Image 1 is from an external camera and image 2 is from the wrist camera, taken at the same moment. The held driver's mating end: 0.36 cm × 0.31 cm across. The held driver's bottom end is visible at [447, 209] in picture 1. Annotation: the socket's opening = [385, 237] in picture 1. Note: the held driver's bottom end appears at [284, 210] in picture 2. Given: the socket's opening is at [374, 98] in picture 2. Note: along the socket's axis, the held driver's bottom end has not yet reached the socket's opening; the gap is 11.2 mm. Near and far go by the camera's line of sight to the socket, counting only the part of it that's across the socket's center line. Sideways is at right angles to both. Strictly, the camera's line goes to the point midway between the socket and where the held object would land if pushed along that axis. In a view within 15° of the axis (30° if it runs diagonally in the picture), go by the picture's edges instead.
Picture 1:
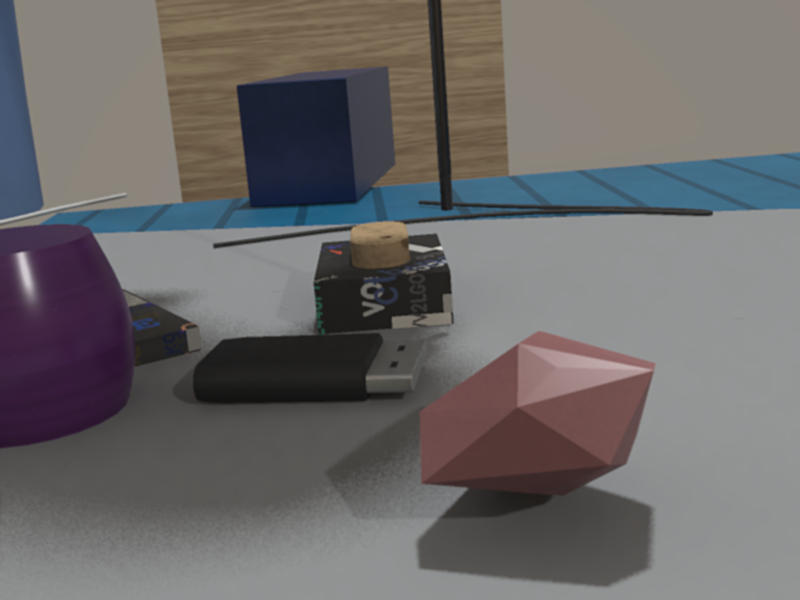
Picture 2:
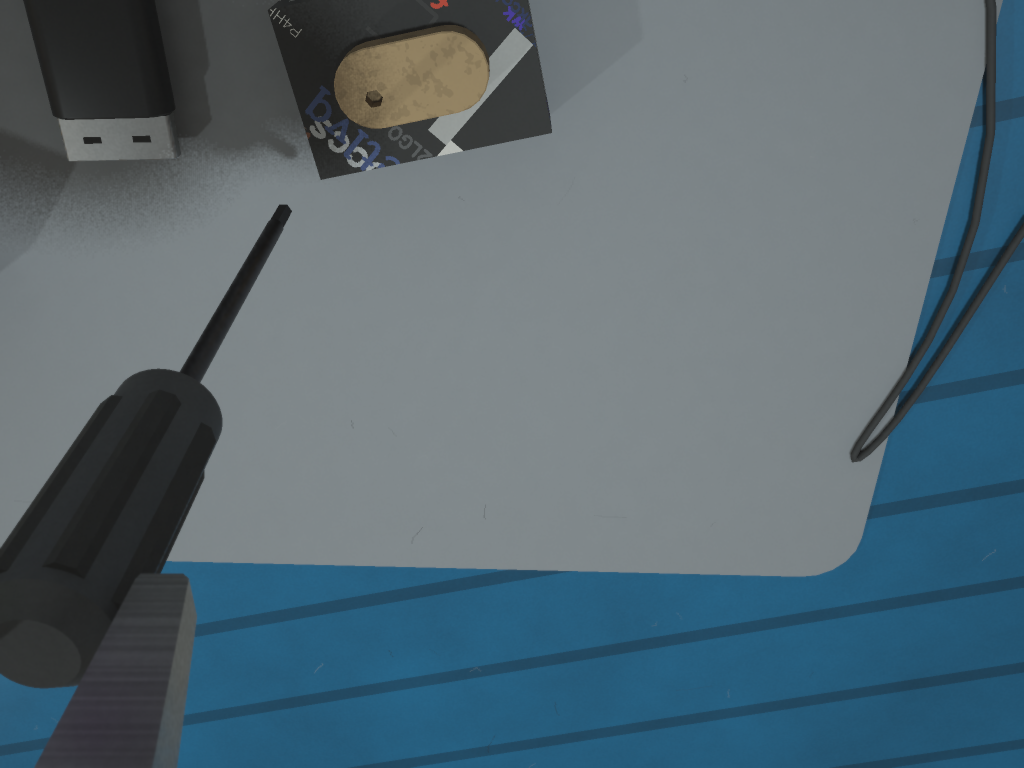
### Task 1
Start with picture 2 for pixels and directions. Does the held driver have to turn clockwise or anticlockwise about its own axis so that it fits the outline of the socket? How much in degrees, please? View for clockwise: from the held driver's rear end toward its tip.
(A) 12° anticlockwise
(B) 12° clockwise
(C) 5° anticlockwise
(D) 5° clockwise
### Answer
A
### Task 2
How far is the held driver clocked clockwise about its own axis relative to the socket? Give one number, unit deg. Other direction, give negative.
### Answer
+12
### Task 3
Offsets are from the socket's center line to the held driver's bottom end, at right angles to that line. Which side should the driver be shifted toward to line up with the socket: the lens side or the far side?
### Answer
the lens side
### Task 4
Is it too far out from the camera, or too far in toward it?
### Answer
Too far out from the camera, 29.7 mm.
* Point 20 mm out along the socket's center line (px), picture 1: [380, 171]
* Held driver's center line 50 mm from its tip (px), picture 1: [435, 24]
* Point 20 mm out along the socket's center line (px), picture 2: [362, 123]
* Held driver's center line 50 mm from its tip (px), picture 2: [229, 306]
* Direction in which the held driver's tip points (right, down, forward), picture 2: [0.00, -0.50, 0.86]
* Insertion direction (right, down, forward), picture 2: [0.00, -0.50, 0.86]
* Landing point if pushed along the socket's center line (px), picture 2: [293, 194]
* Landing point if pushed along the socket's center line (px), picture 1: [449, 249]
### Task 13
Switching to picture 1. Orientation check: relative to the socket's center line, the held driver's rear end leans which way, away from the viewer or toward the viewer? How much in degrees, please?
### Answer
0°
